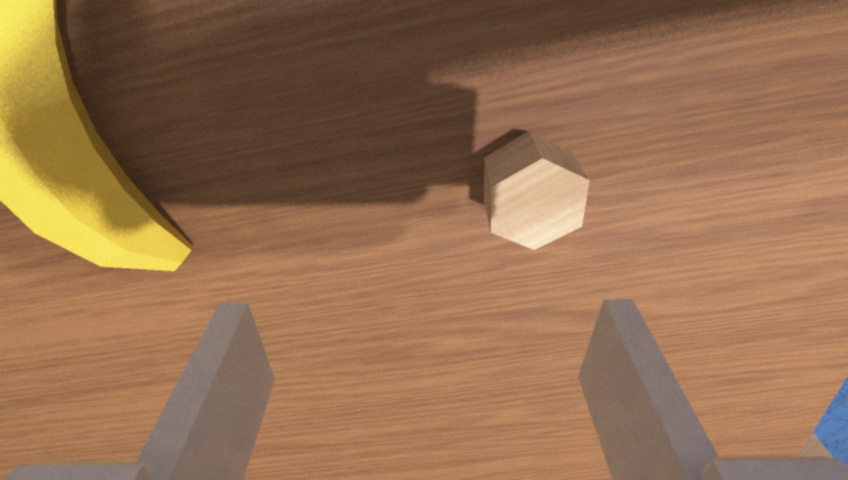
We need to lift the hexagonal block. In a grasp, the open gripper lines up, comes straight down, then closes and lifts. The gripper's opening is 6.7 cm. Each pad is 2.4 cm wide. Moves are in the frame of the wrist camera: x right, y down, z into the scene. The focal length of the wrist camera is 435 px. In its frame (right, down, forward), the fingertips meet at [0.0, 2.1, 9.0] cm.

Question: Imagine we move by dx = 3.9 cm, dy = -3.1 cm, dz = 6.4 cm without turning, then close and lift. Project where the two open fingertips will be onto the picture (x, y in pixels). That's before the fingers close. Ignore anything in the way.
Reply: [441, 210] and [631, 208]

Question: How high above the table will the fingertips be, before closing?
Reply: 1.6 cm

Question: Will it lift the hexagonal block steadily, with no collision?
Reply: Yes.

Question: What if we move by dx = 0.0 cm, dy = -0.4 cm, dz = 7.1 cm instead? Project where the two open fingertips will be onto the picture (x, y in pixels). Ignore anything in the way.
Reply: [334, 286] and [515, 284]

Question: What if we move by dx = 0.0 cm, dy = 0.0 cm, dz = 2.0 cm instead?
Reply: [292, 322] and [558, 320]
